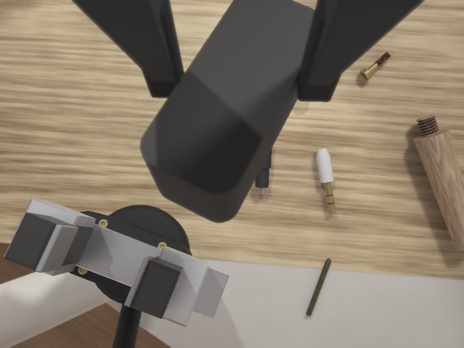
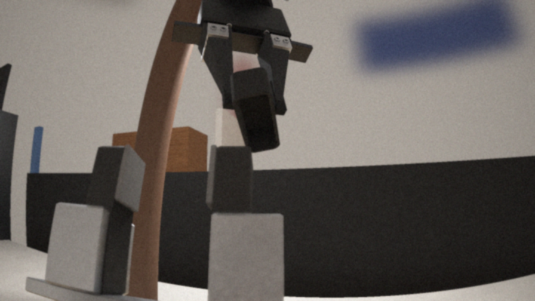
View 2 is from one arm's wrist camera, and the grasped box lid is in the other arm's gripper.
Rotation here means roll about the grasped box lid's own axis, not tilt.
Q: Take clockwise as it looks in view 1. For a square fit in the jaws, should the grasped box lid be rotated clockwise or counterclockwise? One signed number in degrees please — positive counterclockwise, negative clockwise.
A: 25
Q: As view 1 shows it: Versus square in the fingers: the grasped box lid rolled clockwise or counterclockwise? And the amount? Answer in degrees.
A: Clockwise, 25 degrees
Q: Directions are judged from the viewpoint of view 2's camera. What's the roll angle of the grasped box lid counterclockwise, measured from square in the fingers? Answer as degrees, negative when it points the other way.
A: 25
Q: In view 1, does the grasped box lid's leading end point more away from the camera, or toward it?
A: Away
